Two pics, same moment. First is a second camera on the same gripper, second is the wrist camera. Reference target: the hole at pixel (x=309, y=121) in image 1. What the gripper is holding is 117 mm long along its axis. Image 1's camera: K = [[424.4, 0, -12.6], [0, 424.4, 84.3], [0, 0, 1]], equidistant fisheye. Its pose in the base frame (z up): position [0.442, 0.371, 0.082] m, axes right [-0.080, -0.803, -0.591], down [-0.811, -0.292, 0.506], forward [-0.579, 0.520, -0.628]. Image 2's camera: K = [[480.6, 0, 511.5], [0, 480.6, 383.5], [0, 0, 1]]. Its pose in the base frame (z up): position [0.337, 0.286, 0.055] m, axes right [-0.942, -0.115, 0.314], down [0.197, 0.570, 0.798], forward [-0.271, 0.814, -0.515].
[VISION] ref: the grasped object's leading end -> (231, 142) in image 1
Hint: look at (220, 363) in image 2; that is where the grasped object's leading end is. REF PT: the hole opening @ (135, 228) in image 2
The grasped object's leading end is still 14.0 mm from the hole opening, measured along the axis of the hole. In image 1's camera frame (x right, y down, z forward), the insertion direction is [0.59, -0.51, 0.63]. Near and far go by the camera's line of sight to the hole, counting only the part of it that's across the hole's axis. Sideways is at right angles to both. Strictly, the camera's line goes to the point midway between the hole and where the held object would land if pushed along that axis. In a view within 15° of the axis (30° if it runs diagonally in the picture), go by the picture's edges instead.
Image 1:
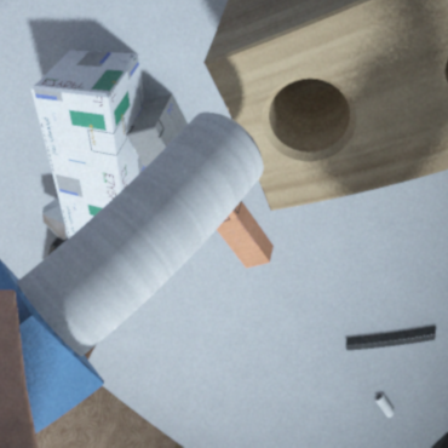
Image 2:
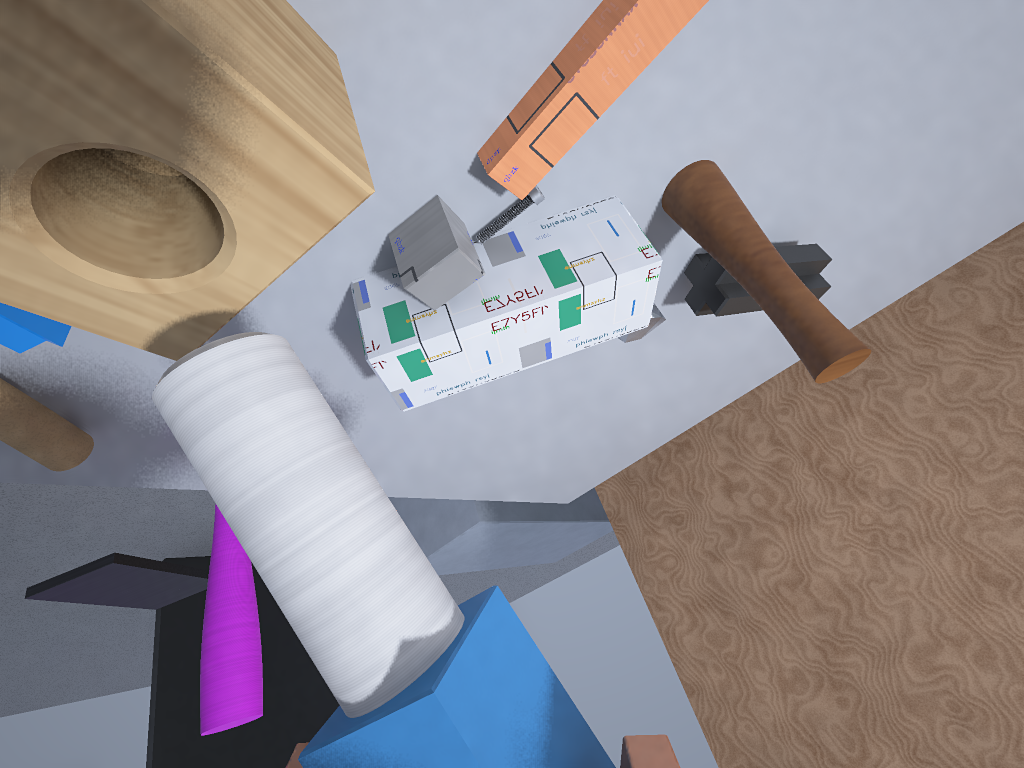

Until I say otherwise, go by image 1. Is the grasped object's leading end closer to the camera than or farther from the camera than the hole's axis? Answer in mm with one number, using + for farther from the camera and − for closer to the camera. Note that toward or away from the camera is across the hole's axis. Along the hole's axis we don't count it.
1.2
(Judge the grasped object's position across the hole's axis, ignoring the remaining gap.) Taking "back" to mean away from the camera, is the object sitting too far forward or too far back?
too far back
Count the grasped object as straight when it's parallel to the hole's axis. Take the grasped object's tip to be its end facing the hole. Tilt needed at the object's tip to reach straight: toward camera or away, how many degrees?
Away, 17°
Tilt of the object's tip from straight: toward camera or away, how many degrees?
Toward, 17°
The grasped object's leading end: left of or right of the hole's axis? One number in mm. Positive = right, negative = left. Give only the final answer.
-22.3
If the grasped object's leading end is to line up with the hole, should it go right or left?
Right
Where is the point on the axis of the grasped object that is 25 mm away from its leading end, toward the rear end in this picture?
(172, 206)
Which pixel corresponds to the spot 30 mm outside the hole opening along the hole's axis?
(303, 194)
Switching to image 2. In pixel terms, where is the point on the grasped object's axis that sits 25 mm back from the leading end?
(288, 471)
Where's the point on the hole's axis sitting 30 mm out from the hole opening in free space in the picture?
(115, 366)
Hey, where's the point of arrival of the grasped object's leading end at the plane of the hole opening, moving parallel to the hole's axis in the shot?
(220, 311)
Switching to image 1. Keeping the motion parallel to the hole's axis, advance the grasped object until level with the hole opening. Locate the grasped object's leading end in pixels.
(238, 114)
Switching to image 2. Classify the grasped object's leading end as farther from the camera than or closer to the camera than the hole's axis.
Farther
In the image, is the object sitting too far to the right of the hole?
Yes
